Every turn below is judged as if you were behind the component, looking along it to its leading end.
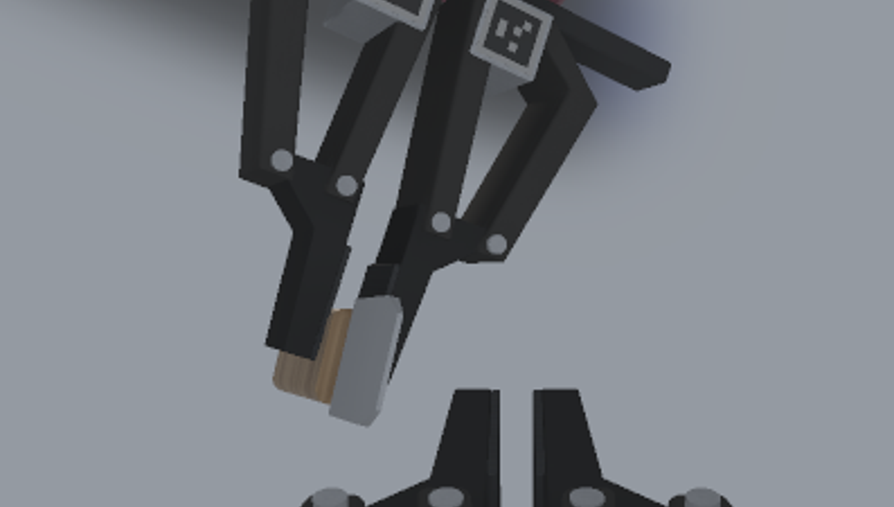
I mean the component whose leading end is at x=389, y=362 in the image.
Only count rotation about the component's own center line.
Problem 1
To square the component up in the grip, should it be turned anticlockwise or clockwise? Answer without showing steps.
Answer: Anticlockwise
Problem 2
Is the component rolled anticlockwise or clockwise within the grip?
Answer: Clockwise
